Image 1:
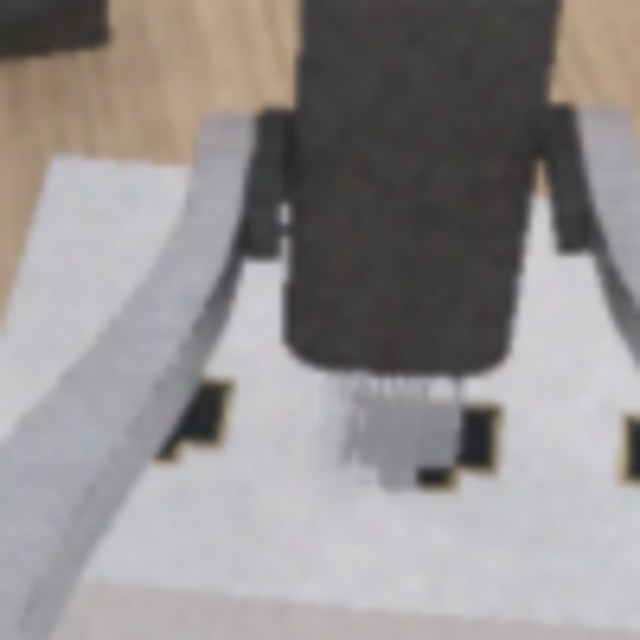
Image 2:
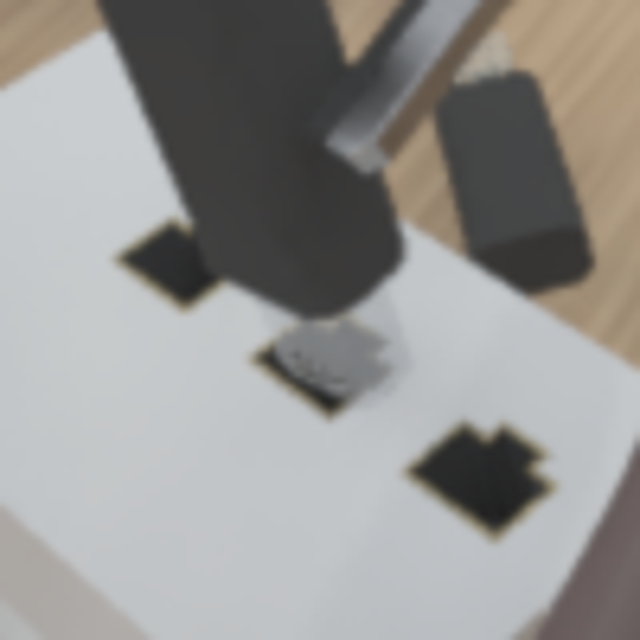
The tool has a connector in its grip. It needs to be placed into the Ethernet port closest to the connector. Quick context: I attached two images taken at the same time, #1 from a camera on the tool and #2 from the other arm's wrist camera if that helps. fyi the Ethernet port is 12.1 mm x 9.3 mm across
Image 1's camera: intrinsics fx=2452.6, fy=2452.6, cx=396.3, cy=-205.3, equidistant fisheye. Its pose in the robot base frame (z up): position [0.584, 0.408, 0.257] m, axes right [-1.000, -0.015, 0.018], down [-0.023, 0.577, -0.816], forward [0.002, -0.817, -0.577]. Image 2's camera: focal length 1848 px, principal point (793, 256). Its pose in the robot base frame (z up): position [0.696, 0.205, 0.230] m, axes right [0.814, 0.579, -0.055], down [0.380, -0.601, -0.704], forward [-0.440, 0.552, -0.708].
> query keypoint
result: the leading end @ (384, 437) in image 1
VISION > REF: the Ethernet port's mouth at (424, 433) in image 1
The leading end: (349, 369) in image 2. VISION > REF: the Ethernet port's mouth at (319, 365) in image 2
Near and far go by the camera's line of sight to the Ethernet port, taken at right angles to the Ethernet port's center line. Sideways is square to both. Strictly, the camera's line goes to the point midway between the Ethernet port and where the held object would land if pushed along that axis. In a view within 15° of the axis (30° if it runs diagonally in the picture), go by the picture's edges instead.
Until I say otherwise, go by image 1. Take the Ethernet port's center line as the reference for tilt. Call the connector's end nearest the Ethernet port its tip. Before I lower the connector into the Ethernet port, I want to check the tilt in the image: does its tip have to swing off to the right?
Yes
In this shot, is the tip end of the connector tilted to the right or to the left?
It's tilted to the left.
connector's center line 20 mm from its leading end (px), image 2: (293, 220)
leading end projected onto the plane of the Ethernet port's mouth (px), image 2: (350, 373)
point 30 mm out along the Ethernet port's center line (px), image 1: (434, 184)
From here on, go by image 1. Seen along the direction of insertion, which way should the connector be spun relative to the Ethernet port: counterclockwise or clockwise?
It should be spun clockwise.
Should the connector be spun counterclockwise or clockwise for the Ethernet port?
Clockwise
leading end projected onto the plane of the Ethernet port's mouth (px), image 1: (384, 440)
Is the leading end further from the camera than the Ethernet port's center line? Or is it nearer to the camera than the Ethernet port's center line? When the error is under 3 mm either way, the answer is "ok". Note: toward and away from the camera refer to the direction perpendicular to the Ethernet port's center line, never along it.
ok
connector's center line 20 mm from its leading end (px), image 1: (401, 278)
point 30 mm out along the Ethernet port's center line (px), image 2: (239, 139)
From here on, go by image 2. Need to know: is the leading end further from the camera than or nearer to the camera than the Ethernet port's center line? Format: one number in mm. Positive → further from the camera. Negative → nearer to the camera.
-2.4
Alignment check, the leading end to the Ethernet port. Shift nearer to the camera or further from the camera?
further
